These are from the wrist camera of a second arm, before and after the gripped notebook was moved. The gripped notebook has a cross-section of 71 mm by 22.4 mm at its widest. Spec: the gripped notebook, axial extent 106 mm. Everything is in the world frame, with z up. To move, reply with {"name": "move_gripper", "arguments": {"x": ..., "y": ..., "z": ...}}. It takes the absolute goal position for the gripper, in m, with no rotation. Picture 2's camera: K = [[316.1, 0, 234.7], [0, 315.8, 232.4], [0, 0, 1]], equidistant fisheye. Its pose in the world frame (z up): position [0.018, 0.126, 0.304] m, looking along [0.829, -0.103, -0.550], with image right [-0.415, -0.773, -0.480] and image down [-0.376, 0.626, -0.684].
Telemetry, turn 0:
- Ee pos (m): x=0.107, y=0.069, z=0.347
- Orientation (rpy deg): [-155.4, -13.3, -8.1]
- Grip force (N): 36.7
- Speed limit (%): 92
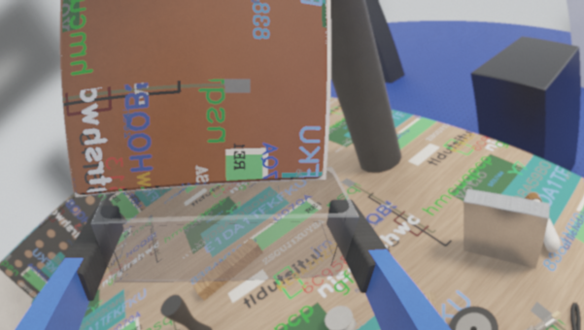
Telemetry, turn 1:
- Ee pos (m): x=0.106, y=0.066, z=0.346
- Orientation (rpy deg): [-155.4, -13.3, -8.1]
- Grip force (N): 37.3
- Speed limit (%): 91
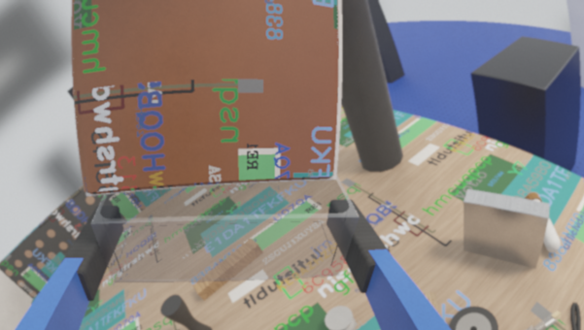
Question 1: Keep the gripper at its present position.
{"name": "move_gripper", "arguments": {"x": 0.106, "y": 0.066, "z": 0.346}}
